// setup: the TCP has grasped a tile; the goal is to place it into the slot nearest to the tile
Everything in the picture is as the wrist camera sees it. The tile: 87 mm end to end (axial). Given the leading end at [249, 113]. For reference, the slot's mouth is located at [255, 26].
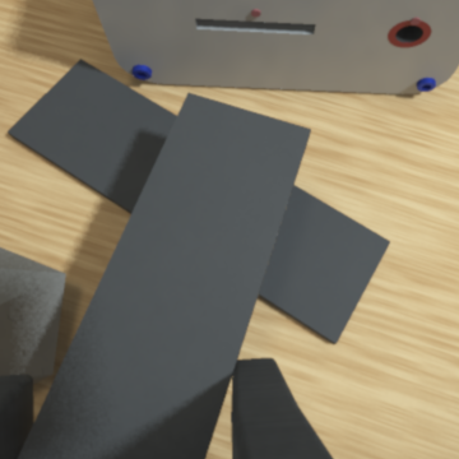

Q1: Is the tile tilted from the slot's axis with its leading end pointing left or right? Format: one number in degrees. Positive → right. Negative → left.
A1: 17

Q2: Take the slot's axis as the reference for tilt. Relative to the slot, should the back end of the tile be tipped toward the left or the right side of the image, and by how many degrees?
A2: Toward the right side, 17 degrees
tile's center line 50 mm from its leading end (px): [143, 383]

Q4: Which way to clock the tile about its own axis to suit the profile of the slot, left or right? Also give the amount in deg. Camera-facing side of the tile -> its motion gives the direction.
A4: 0 deg
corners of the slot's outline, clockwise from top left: [195, 18], [315, 24], [313, 34], [196, 28]
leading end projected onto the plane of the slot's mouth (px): [253, 27]
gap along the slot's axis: 0.0212 m

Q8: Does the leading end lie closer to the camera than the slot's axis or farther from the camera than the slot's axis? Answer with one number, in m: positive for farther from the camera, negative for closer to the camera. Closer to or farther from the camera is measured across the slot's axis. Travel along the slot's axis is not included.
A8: 0.0003
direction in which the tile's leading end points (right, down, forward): [0.29, -0.85, 0.43]
